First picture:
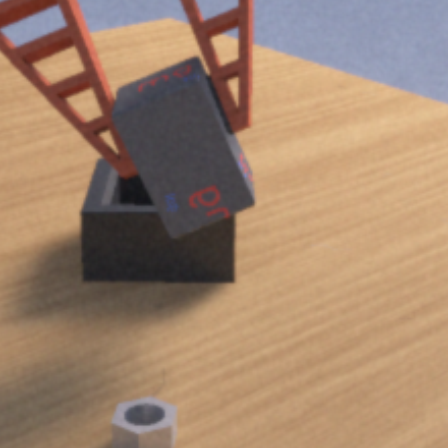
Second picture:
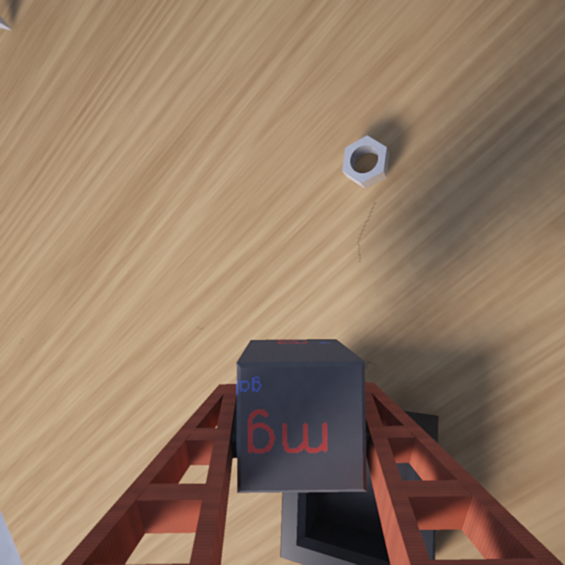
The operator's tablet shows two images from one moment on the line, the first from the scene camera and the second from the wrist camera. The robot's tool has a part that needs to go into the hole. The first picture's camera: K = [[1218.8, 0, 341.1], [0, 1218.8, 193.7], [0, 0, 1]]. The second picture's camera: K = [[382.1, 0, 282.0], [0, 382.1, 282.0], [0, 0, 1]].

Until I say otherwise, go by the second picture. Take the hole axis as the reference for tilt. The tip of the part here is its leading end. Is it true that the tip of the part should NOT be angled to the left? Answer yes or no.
yes

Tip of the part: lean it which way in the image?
Right

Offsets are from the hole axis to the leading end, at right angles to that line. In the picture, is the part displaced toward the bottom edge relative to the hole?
No

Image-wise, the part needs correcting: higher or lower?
Lower

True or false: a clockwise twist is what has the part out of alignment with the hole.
False

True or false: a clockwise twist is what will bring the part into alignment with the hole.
True

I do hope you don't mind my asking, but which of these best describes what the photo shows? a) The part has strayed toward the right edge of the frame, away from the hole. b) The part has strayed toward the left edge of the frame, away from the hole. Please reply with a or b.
b

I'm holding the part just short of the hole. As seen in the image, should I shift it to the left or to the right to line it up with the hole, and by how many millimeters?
To the right, 14 mm

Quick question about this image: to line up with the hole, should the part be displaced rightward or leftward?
It should be displaced rightward.
